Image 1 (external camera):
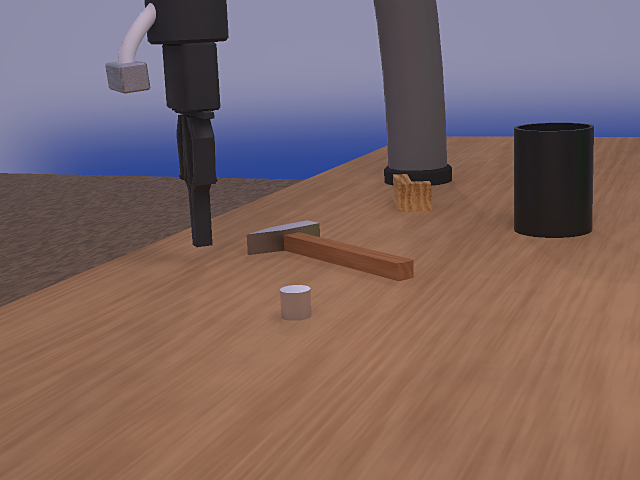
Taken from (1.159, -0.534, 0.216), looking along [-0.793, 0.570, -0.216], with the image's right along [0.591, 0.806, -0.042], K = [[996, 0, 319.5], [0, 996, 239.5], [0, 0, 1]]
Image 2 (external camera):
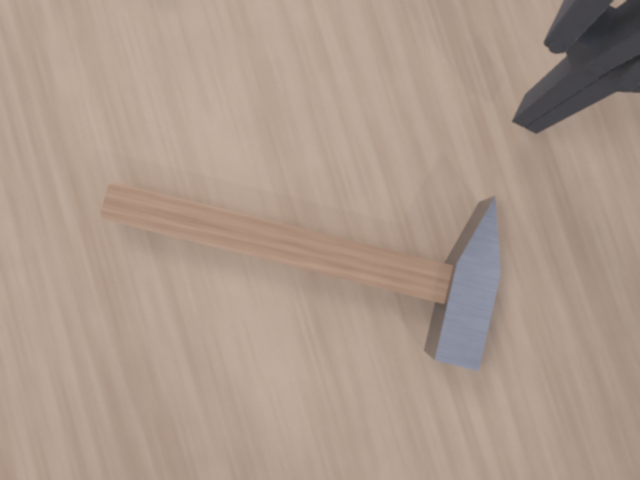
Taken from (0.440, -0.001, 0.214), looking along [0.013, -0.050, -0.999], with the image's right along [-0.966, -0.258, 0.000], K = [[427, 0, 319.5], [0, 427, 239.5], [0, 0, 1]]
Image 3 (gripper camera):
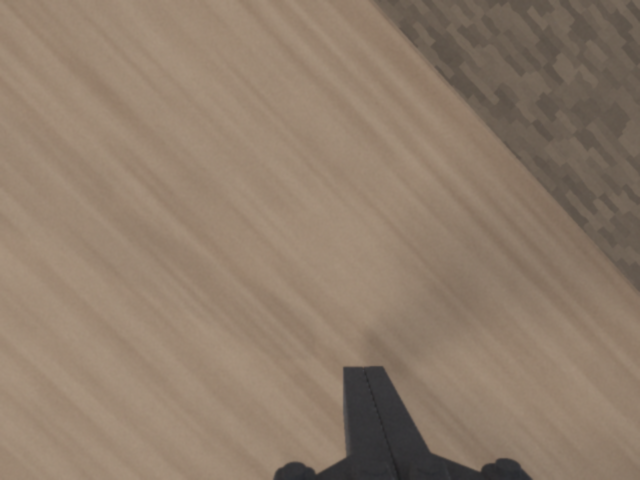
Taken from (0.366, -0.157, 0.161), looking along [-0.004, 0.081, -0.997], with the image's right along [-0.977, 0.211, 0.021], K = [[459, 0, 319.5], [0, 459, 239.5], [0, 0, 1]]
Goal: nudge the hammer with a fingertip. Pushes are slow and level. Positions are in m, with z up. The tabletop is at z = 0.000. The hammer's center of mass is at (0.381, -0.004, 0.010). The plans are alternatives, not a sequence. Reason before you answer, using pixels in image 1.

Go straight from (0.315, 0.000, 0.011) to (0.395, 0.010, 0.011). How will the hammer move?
Center of mass: (294, 238)
Path: (260, 227) to (314, 237)
Looking along the push, its line passes 0.012 m left of the center of mass.
Pushing on the left turns it clockwise.
Answer: It slides, and turns clockwise by about 30° (seen from above).

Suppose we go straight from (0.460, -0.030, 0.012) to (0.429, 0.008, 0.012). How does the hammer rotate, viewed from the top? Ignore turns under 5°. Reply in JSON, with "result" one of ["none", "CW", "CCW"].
Center of mass: (294, 238)
Path: (321, 254) to (334, 242)
Looking along the push, its line passes 0.045 m right of the center of mass.
Pushing on the right turns it counterclockwise.
Answer: {"result": "CCW"}

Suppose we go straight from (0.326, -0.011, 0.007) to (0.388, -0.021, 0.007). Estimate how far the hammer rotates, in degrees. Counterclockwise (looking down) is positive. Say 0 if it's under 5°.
Center of mass: (294, 238)
Path: (258, 234) to (284, 245)
Looking along the push, its line passes 0.015 m right of the center of mass.
Pushing on the right turns it counterclockwise.
Answer: 26
